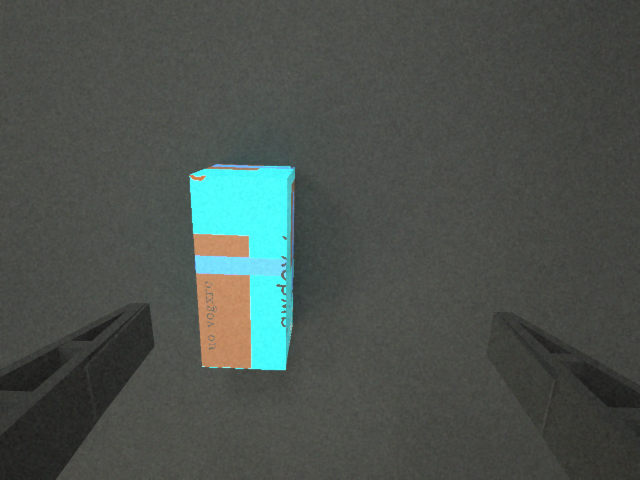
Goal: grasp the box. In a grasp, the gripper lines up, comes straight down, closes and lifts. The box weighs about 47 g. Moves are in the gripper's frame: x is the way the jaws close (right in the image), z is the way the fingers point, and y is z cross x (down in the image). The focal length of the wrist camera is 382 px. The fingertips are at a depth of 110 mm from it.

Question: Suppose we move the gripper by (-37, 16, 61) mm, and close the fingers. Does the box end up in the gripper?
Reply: No.
